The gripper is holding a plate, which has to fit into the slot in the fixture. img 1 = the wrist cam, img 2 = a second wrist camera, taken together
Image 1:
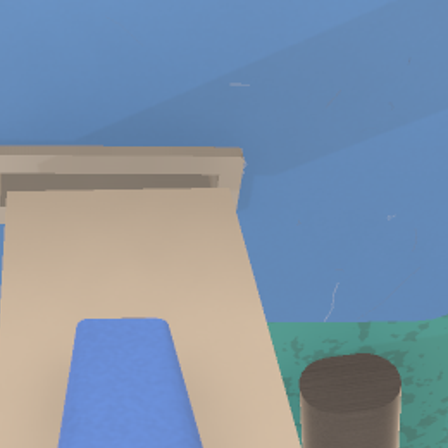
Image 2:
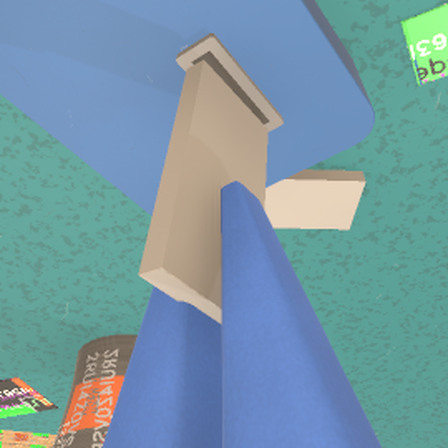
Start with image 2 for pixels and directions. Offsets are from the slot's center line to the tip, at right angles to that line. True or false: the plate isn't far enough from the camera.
True
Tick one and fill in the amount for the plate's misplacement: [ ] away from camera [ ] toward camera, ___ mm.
Toward camera, 0.7 mm
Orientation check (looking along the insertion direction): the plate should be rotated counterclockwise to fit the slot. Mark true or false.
False
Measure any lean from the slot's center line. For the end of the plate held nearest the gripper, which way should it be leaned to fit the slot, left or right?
right
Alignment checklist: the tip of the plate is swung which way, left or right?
right
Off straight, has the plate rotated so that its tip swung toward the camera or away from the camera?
Toward the camera
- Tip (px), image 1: (118, 206)
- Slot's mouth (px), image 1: (108, 190)
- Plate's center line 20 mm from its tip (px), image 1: (126, 288)
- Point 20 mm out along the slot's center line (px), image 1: (115, 285)
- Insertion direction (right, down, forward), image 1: [-0.05, -0.65, 0.76]
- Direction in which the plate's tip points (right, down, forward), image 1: [-0.06, -0.52, 0.85]
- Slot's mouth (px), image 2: (232, 93)
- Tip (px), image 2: (229, 100)
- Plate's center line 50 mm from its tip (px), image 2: (210, 244)
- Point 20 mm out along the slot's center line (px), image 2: (235, 135)
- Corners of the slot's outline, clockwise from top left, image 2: (191, 62), (209, 50), (270, 121), (252, 130)
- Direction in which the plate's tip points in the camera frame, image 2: [0.11, -0.69, 0.71]
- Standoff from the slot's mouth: 4.3 mm
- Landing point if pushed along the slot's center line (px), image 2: (228, 91)
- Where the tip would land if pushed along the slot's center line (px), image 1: (116, 187)
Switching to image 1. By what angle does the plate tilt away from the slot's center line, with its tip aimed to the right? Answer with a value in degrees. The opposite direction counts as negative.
-0.7
